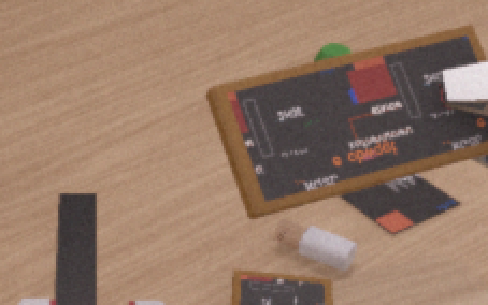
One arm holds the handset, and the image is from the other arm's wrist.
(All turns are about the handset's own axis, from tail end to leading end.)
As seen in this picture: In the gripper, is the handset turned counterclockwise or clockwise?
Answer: Clockwise
